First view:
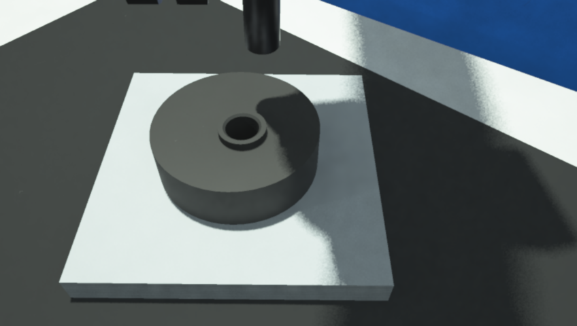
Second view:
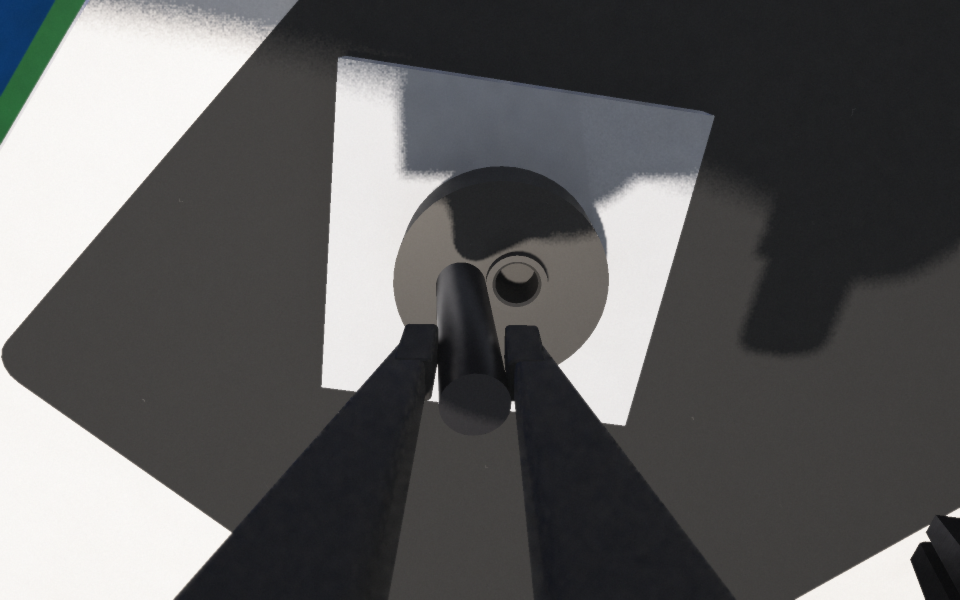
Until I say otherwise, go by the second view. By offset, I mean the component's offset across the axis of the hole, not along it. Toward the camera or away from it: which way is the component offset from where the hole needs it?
Toward
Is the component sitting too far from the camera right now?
No
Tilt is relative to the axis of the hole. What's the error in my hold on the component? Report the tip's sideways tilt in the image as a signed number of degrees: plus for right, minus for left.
-5°
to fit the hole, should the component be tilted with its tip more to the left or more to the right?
right
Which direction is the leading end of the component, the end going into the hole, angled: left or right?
left
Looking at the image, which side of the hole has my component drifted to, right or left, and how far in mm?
Left, 20.1 mm
